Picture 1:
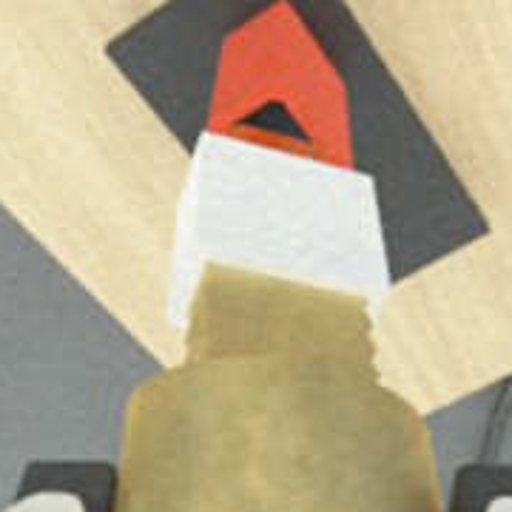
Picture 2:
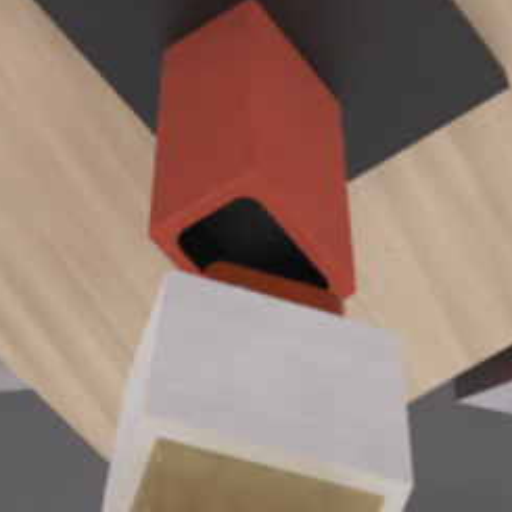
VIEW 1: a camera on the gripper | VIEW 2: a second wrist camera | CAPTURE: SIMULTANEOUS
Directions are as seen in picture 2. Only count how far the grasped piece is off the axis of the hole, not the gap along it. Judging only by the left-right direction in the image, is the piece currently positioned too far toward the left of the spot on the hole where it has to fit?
No
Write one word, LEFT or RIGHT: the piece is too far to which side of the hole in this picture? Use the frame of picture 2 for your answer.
RIGHT
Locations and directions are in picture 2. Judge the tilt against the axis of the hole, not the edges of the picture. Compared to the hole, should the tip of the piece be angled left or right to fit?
Left.
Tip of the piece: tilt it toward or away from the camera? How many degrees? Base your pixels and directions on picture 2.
Toward, 8°
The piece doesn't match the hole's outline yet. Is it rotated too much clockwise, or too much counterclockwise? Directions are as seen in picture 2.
It's rotated too much counterclockwise.
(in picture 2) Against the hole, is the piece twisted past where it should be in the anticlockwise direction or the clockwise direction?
anticlockwise
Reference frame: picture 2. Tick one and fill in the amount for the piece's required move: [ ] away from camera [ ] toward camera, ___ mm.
Toward camera, 2 mm
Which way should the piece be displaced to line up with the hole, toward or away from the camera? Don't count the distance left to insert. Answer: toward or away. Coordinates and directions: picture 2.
toward
